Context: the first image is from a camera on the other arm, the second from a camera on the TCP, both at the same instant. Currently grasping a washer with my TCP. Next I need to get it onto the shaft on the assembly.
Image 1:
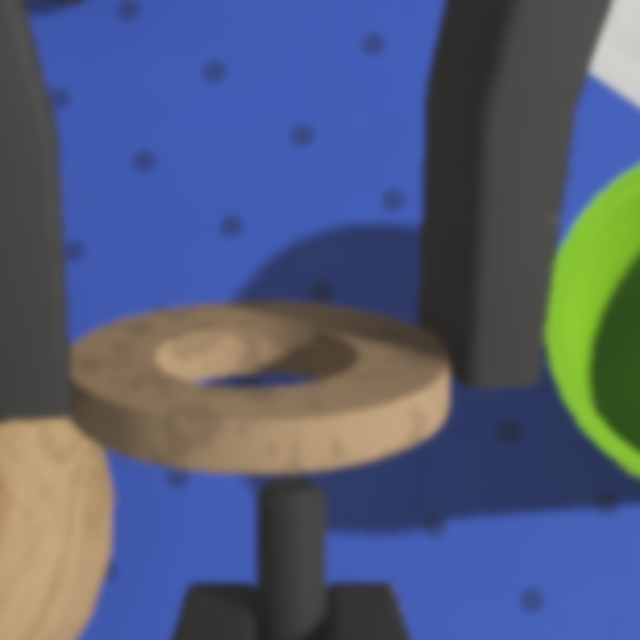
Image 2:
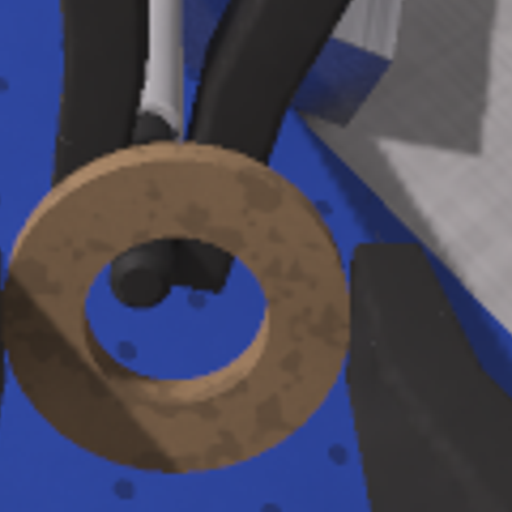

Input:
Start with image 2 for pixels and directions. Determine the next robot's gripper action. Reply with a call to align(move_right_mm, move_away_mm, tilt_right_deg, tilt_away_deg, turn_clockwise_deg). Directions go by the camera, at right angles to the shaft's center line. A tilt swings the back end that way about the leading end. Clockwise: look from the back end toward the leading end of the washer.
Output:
align(-3.5, 2.9, 0, 0, 0)
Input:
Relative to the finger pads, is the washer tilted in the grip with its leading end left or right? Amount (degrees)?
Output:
0°
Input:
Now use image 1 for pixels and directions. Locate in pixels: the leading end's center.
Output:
[257, 405]
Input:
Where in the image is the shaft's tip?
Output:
[290, 484]
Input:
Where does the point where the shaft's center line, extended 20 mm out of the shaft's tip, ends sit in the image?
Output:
[290, 269]
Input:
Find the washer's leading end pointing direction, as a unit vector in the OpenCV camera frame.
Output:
[0.00, 0.93, 0.38]
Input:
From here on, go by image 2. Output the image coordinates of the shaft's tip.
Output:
[140, 286]
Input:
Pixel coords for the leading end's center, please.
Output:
[175, 300]
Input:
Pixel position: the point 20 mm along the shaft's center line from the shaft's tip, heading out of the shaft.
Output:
[136, 383]
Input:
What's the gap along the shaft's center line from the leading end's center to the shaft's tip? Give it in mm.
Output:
9 mm
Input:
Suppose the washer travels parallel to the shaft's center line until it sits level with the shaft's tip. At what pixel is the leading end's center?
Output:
[175, 260]
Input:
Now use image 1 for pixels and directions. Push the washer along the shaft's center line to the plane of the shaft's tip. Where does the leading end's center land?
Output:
[258, 499]
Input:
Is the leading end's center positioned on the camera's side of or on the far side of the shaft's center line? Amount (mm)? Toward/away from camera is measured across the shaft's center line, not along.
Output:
Camera's side, 4 mm
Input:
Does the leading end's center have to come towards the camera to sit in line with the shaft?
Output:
No
